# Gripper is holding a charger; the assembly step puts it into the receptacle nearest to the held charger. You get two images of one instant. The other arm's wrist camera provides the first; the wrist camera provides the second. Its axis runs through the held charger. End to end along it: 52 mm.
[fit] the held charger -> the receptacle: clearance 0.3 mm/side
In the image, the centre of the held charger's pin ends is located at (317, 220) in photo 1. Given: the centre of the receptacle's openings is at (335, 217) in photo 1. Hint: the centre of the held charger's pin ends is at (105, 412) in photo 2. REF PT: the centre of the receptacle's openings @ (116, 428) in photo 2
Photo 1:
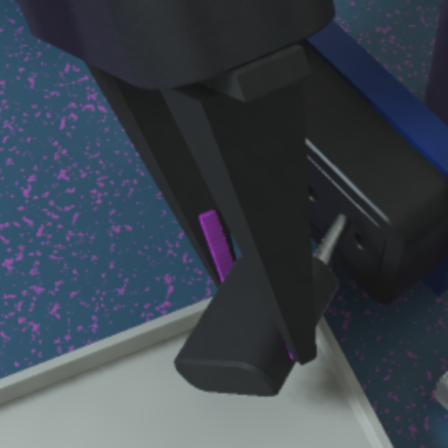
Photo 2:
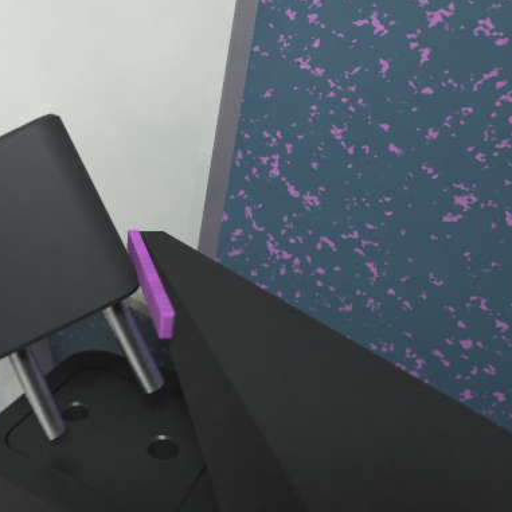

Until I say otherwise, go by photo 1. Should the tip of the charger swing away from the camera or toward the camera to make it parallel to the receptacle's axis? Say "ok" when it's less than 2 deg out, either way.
toward
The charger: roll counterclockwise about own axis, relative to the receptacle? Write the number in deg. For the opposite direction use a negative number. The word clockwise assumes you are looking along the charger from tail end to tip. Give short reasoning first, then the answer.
Across its tip, its midline runs from (313, 214) to (321, 225)
Matched to the receptacle, that would run from (318, 215) to (316, 224)
So it's rolled about 42° counterclockwise
Answer: 42
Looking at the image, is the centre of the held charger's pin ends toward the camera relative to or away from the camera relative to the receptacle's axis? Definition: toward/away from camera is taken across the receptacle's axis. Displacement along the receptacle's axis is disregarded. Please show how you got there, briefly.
Photo 1: tip at (317, 220), receptacle at (335, 217)
Photo 2: tip at (105, 412), receptacle at (116, 428)
Let g be the gap along the axis, d the offset away from photo 1's camera, and s the offset downward in photo 1
s ≈ -2.2 mm
In photo 1 it looks 4.2 mm out along the axis: 0.92 g + 0.4 d = 4.2
In photo 2 it looks -1.5 mm across the axis (right is positive): 0.88 d - 0.48 s = -1.5
Solving: g = 5.8 mm, d = -2.9 mm
Answer: toward
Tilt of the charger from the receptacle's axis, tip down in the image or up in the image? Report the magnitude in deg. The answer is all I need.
up, 20 deg
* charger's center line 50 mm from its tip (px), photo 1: (226, 374)
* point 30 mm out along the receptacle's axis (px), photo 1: (248, 281)
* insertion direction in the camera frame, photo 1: [0.75, -0.58, 0.31]
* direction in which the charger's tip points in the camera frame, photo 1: [0.45, -0.79, 0.41]
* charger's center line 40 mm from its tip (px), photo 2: (8, 206)
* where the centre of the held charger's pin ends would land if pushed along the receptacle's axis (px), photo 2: (110, 442)
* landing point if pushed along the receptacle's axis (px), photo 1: (334, 207)
